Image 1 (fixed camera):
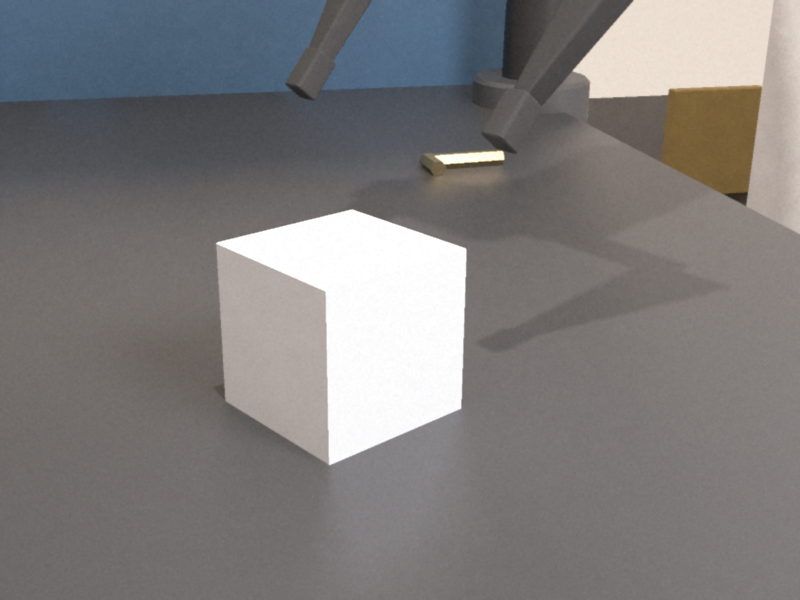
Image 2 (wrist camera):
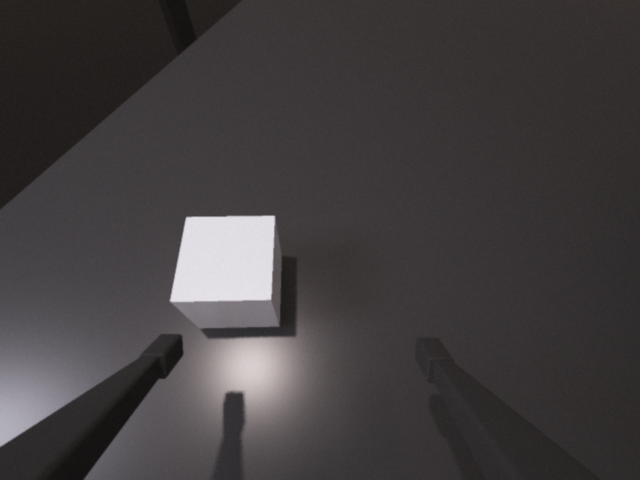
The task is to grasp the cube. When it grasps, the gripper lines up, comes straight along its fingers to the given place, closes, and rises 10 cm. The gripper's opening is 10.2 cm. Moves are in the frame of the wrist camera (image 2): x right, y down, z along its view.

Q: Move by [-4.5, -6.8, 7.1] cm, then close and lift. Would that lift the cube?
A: No

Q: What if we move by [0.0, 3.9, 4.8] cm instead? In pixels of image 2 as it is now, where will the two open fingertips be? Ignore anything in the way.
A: [216, 387] and [392, 389]

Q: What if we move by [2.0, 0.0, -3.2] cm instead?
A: [205, 373] and [498, 377]

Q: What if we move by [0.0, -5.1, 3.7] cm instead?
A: [210, 231] and [396, 234]
